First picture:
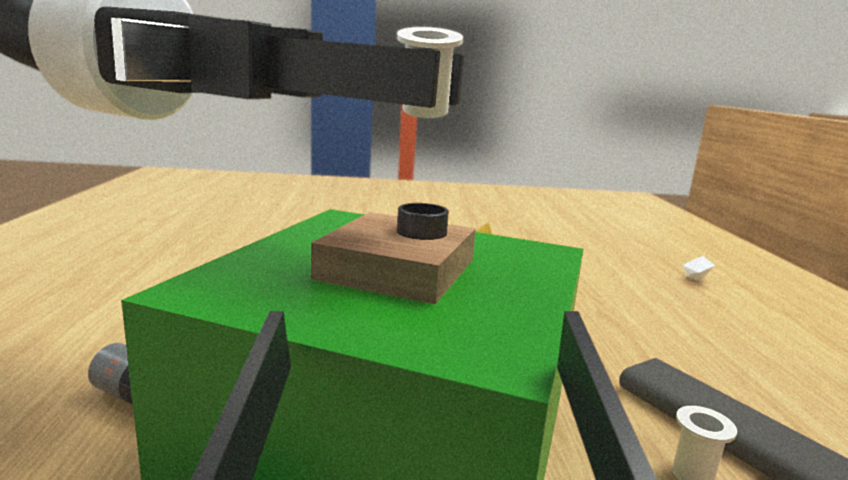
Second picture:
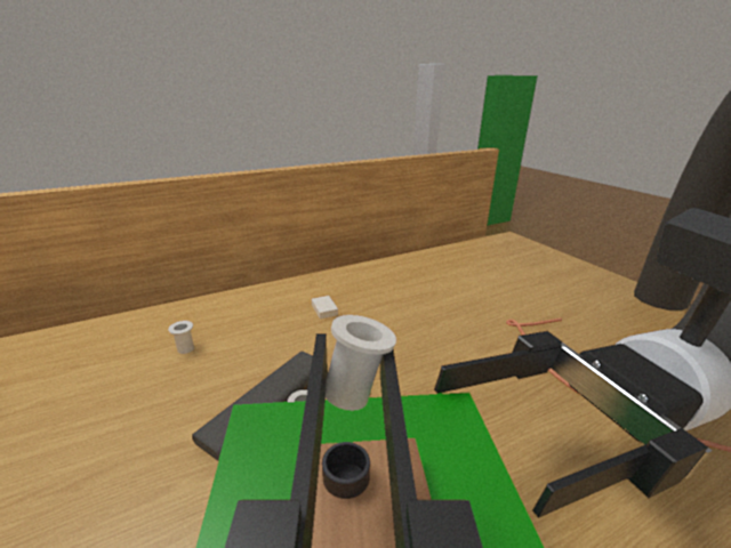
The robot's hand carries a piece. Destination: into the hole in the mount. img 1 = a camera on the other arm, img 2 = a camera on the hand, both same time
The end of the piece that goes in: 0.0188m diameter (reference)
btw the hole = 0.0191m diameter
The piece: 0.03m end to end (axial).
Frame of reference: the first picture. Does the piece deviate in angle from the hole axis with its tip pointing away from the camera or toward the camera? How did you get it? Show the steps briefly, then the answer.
If it were straight, the piece would be seen about 86° from end-on
It's seen about 70° from end-on
Its top leans 86 - 70 = 16° toward the camera, so its tip points away from the camera
Answer: away
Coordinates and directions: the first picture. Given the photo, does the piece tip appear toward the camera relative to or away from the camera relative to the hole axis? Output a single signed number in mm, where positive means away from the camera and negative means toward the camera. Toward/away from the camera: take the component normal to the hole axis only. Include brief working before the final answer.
The first picture: tip at (425, 109), hole at (423, 208)
The second picture: tip at (345, 394), hole at (346, 461)
Let g be the gap along the axis, d the offset away from the first picture's camera, and s the offset to the right in the first picture
s ≈ -1.8 mm
In the first picture it looks 41.3 mm out along the axis: 0.97 g + 0.24 d = 41.3
In the second picture it looks 0.2 mm across the axis (right is positive): -0.93 d - 0.36 s = 0.2
Solving: g = 42.5 mm, d = 0.5 mm
Answer: 0.5
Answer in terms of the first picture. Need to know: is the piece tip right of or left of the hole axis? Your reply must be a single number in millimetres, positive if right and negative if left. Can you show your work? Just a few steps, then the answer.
Tip at (425, 109), hole at (423, 208)
Gap along the axis ≈ 42.5 mm
Pushed straight in, it lands at (419, 208)
Its miss has a component of 4.1 px left
Scale that way ≈ 2.26 px/mm
Offset = 4.1 / 2.26 = 1.8 mm
Answer: -1.8
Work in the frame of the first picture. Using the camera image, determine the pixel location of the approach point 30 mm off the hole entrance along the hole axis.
(427, 140)
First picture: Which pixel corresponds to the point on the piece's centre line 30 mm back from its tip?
(430, 35)
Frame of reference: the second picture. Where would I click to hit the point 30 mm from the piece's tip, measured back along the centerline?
(364, 331)
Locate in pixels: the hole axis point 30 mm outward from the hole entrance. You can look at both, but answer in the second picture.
(345, 413)
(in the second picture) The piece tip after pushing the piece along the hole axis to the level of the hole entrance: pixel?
(346, 464)
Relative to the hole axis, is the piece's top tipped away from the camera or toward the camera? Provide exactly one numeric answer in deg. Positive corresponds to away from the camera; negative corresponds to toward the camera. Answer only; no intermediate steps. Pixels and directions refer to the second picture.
6
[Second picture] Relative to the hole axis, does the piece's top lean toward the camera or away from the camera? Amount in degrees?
away, 6°
